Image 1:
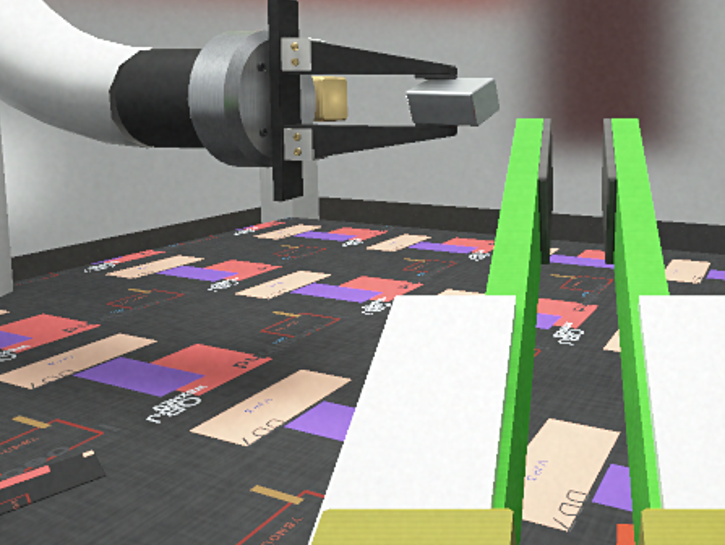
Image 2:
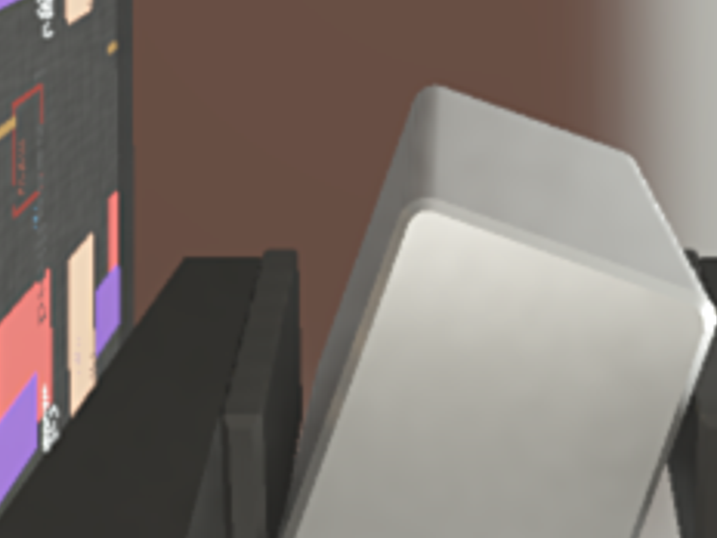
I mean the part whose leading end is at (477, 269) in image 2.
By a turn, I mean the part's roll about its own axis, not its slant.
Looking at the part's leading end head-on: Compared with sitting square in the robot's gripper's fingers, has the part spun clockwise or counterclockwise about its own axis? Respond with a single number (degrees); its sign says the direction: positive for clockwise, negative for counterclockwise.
-19.9
